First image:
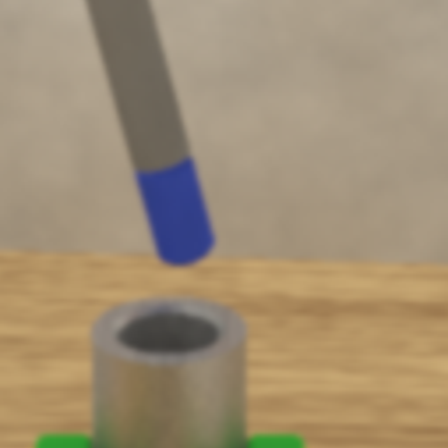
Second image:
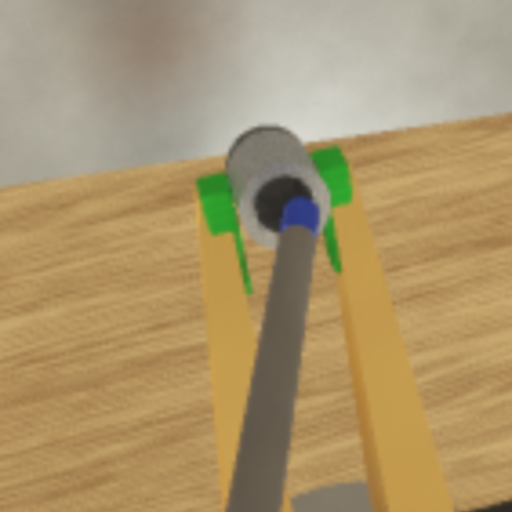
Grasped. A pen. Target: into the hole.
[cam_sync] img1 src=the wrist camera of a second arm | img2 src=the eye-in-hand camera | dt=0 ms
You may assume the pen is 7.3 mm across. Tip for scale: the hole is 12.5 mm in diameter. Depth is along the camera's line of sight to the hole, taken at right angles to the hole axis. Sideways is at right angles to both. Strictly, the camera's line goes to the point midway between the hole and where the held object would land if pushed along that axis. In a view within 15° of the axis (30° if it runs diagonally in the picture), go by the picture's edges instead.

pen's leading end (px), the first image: x=188, y=256
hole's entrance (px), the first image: x=169, y=328
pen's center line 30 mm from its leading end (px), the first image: x=123, y=21
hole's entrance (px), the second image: x=285, y=207
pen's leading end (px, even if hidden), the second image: x=302, y=212
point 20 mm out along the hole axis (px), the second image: x=301, y=243
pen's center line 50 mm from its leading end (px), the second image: x=279, y=351
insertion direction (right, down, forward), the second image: [-0.16, -0.22, 0.96]
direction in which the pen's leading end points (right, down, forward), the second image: [0.07, -0.32, 0.95]
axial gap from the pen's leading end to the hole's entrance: 8.5 mm
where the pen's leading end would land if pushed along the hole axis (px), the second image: x=295, y=197
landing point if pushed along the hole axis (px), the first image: x=189, y=323
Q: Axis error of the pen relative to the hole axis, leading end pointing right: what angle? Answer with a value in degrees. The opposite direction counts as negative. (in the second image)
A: 15
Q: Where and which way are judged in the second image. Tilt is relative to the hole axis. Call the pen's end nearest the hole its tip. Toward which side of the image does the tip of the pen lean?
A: Right
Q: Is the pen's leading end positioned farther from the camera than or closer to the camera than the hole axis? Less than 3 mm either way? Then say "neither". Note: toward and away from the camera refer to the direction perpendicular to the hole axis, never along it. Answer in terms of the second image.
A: neither
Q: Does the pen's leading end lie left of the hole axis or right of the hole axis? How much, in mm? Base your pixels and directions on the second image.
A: right, 2.6 mm
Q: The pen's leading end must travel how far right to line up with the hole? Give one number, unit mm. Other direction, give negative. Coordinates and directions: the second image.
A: -2.6
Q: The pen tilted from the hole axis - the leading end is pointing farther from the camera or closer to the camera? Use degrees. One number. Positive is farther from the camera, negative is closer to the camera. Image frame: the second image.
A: 0
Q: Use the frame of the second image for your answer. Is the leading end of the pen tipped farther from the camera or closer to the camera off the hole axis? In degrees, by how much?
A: 0 deg
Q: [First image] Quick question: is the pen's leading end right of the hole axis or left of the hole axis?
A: right
